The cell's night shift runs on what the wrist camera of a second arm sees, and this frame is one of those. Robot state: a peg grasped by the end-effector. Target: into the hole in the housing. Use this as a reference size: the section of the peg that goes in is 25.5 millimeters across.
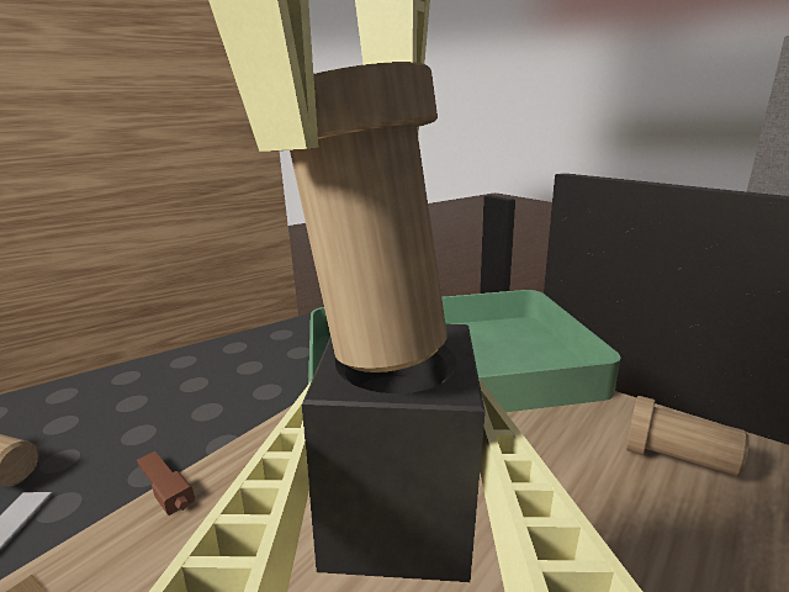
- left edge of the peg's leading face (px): [345, 357]
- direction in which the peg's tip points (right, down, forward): [0.17, 0.94, 0.28]
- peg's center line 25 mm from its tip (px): [372, 242]
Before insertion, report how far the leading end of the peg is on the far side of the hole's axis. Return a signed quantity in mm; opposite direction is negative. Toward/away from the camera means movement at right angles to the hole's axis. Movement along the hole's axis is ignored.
-8.4
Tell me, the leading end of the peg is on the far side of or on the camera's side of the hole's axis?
camera's side
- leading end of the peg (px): [392, 350]
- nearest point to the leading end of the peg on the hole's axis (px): [395, 333]
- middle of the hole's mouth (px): [395, 359]
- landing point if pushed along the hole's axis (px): [392, 377]
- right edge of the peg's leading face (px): [439, 343]
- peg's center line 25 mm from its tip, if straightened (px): [391, 242]
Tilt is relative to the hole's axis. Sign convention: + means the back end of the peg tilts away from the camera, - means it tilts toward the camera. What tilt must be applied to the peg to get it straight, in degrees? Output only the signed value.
-5
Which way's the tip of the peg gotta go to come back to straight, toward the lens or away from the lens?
Away
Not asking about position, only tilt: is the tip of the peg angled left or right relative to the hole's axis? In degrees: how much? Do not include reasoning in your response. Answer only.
10 degrees right
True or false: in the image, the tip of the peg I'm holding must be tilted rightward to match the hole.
False
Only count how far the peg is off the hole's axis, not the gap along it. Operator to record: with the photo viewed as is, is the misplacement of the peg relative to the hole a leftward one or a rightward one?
Leftward
